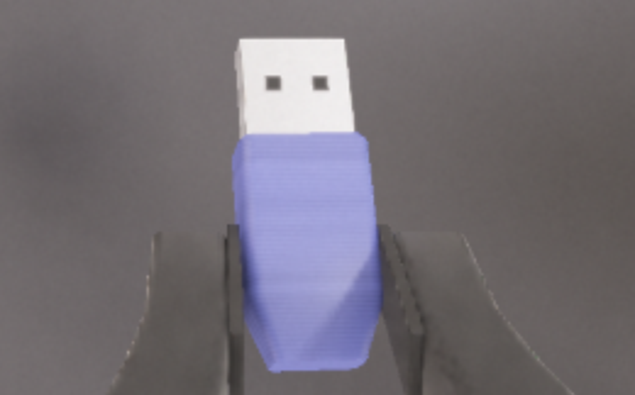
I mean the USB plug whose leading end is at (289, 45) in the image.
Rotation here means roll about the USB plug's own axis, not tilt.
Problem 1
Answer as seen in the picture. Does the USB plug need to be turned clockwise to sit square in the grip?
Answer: No
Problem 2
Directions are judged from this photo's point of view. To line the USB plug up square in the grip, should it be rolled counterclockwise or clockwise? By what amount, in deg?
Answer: Counterclockwise, 7°
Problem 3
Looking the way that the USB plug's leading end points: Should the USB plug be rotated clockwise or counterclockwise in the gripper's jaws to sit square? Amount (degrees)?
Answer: Counterclockwise, 7°
